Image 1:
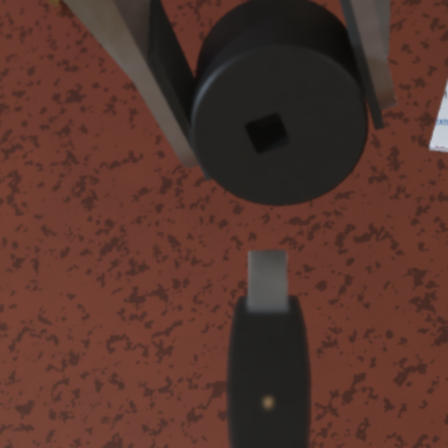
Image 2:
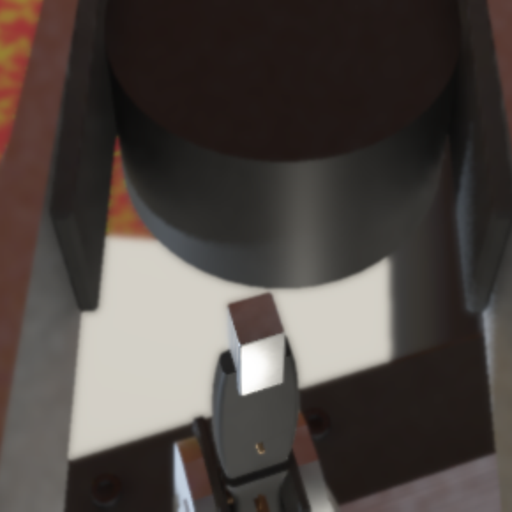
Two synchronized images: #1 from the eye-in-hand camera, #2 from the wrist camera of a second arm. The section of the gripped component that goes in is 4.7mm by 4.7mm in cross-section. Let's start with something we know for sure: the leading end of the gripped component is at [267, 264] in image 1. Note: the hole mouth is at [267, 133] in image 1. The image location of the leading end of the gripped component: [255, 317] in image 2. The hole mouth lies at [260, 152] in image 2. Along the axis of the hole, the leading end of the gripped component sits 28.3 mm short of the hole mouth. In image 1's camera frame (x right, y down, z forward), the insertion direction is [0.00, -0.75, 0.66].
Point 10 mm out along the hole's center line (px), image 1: [268, 172]
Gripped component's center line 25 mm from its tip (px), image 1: [268, 412]
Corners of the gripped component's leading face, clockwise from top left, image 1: [248, 249], [286, 249], [286, 278], [249, 278]
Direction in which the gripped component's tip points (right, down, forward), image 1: [0.00, -0.76, 0.64]
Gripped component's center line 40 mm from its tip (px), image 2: [255, 483]
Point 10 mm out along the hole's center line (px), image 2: [260, 222]
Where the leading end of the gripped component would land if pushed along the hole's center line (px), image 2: [253, 138]
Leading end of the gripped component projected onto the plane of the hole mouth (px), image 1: [266, 142]
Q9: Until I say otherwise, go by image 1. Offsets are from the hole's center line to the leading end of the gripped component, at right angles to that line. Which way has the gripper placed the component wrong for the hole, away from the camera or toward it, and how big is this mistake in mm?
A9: Away from the camera, 1.5 mm.
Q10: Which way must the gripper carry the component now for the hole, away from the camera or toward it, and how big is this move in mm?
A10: Toward the camera, 1.5 mm.
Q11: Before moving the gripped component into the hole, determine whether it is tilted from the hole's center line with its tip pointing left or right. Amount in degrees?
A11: 0 deg
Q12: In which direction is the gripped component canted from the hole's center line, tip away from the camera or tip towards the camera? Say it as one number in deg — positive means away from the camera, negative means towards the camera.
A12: -1
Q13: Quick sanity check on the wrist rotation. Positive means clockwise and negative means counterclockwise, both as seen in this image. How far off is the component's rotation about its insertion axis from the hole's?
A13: 21°
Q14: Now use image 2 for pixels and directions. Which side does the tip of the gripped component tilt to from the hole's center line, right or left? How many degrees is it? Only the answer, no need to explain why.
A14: Right, 1 deg
